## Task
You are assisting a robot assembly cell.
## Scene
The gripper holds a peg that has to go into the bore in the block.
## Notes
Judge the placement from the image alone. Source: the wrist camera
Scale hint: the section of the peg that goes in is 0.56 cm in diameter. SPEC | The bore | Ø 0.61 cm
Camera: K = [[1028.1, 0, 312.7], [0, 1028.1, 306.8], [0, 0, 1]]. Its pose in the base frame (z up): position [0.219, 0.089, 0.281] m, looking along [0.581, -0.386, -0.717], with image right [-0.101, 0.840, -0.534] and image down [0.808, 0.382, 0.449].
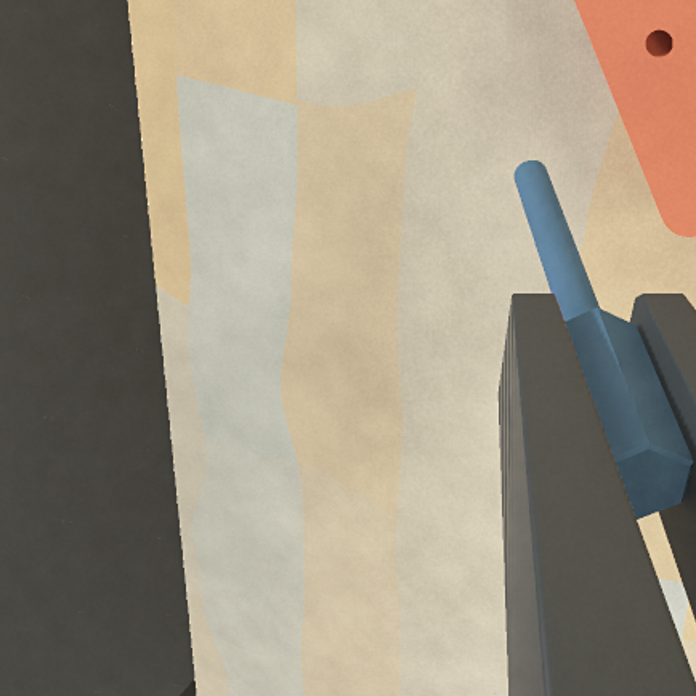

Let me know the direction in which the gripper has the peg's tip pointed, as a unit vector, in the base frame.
[0.00, -0.54, -0.84]
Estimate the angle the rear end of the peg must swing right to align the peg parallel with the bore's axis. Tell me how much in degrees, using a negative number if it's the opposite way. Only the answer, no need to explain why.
-32.2
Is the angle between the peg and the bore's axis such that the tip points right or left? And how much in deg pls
32.2° left
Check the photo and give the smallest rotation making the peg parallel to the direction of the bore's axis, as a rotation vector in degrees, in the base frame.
[32, 0, 0]
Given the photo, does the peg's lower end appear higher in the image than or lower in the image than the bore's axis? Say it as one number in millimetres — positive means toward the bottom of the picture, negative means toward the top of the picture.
2.5
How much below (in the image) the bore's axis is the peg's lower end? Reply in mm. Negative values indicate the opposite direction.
2.5
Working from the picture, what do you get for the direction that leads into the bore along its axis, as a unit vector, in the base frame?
[0.00, 0.00, -1.00]
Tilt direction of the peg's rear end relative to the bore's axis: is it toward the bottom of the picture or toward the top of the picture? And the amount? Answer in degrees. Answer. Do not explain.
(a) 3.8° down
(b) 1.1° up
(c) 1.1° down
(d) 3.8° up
a
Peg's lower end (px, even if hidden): [529, 172]
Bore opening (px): [659, 43]
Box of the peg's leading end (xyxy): [517, 162, 541, 183]
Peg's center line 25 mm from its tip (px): [557, 252]
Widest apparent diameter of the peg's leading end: 25 px
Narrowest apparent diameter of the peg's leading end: 21 px
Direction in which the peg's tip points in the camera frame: [0.00, -0.59, 0.81]
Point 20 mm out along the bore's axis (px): [630, 69]
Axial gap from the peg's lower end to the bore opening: 73.7 mm
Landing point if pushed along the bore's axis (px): [656, 54]
